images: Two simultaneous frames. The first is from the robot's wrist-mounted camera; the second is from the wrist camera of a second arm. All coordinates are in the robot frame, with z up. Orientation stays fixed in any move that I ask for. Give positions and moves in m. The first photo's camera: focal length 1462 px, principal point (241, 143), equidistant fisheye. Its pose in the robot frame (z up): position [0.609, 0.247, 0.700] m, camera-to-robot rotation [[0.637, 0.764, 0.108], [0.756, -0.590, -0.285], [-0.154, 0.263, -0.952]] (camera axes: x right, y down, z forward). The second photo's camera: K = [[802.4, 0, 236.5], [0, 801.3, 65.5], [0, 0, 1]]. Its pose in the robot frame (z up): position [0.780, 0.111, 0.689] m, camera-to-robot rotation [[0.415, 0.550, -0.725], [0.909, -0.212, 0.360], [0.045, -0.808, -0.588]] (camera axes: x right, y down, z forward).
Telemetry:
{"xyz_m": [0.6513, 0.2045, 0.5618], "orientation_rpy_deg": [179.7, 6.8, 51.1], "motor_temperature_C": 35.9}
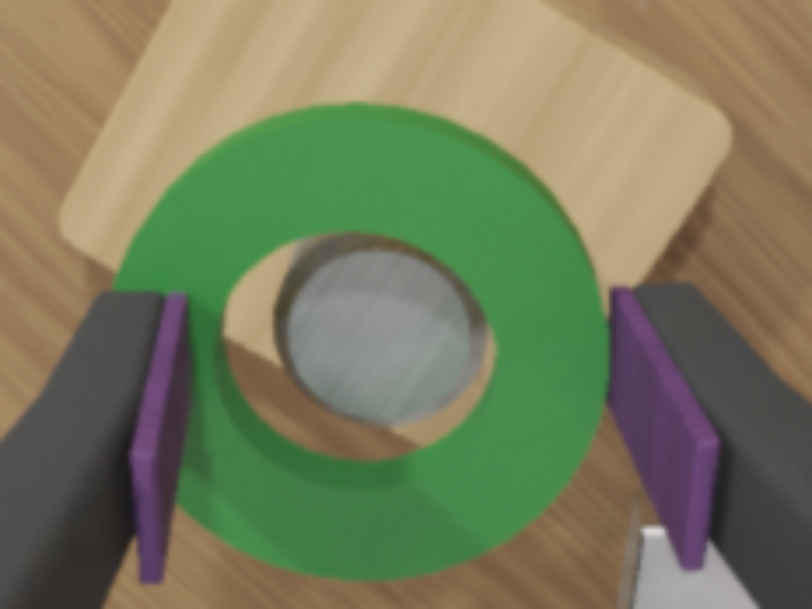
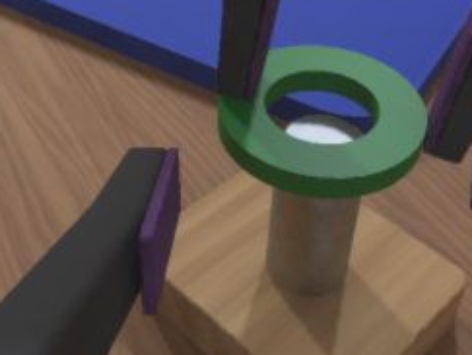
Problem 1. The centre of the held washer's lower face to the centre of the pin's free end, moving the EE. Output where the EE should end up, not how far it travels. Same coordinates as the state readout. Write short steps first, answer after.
Now at [0.6513, 0.2045, 0.5618]
Move by [0.0019, 0.0008, -0.0033]
x: 0.6513 + 0.0019 = 0.6532
y: 0.2045 + 0.0008 = 0.2053
z: 0.5618 - 0.0033 = 0.5585
Answer: [0.6532, 0.2053, 0.5585]
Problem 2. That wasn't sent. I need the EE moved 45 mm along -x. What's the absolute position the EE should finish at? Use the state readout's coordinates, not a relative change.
[0.6063, 0.2045, 0.5618]
